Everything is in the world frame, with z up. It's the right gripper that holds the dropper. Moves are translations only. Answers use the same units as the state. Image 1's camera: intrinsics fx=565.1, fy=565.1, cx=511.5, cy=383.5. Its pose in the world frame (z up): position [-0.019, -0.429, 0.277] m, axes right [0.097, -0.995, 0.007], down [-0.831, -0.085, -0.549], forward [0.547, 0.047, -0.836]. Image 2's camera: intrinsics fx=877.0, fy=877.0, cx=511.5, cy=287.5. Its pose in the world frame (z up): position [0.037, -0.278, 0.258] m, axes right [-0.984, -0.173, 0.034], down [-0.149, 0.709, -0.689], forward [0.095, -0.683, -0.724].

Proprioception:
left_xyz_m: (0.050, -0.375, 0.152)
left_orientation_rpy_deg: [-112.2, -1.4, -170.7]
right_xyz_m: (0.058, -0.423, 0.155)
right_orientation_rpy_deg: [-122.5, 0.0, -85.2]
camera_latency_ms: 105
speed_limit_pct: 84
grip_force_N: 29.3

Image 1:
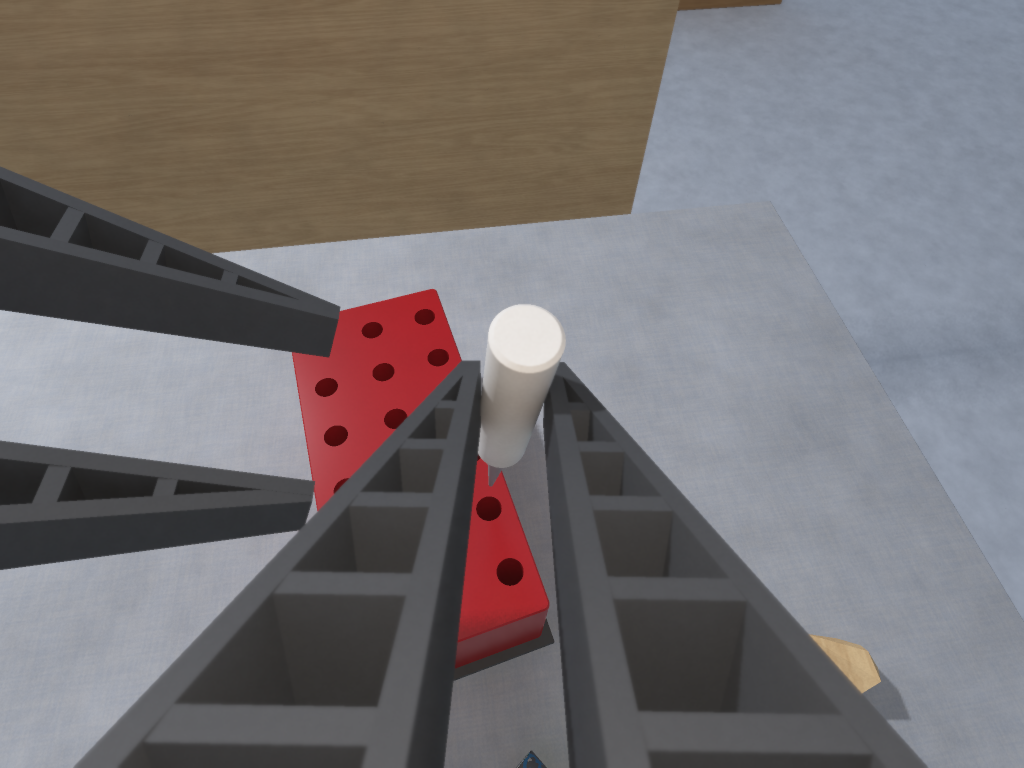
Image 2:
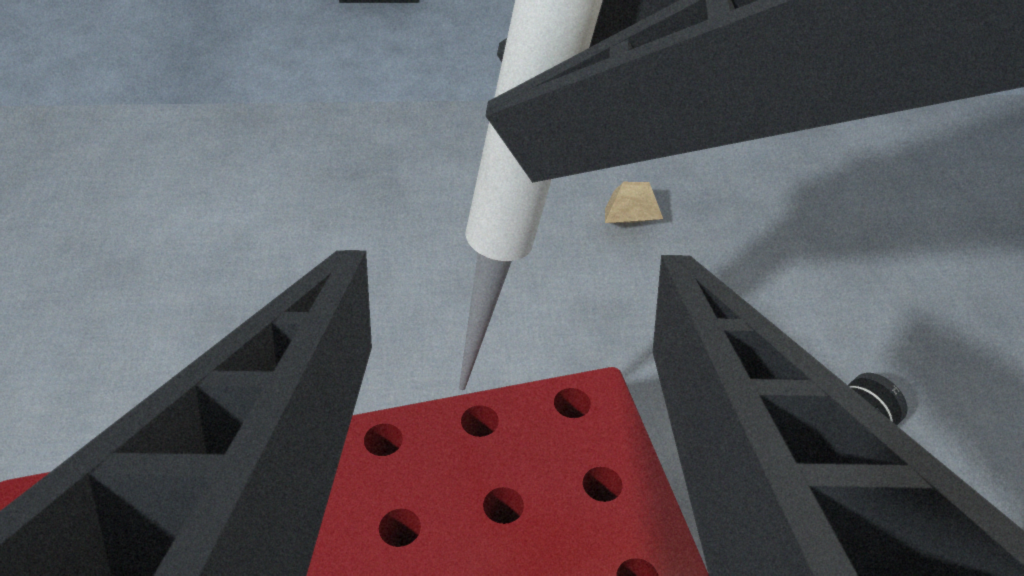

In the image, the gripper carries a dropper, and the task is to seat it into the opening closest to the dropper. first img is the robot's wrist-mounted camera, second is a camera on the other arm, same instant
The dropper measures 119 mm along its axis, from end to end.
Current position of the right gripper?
(0.058, -0.423, 0.155)
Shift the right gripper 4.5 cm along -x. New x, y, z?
(0.013, -0.423, 0.155)
